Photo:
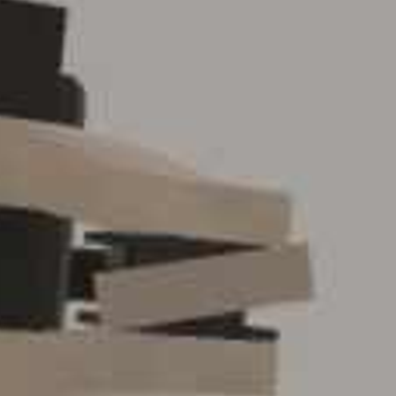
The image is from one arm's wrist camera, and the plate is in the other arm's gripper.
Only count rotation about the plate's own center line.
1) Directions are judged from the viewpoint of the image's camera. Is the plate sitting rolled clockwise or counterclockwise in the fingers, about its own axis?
Counterclockwise

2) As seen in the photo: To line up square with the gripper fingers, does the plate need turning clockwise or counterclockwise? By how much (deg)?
14 degrees clockwise

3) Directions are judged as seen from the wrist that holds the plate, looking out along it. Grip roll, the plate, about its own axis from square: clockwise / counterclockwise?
Clockwise
